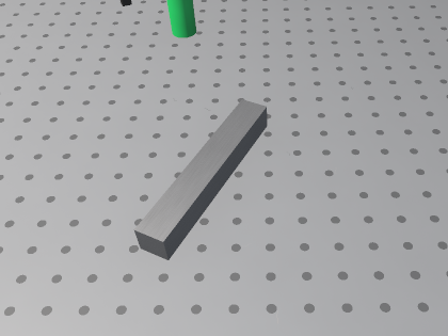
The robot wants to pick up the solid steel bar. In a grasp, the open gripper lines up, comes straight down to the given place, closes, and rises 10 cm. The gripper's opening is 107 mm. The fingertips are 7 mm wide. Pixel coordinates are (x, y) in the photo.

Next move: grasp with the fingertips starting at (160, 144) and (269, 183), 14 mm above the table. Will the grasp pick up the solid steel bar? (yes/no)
yes
